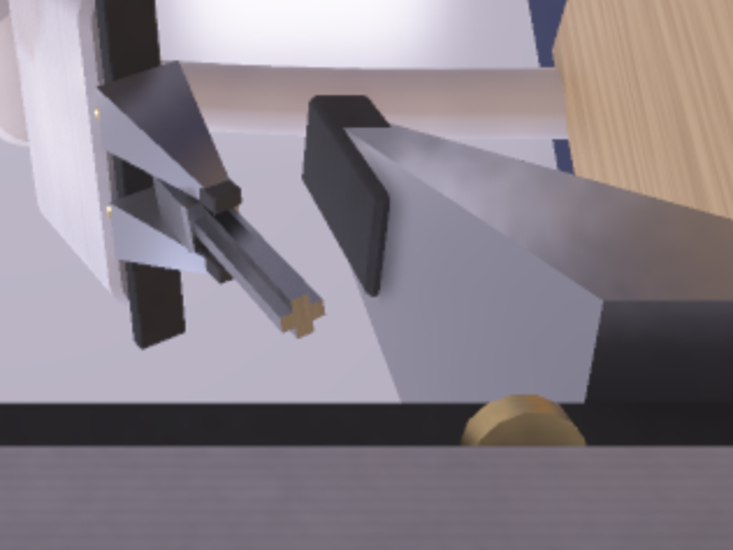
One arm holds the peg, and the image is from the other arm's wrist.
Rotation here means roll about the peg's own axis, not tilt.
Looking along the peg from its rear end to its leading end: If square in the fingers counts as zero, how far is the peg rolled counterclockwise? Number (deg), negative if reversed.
-6
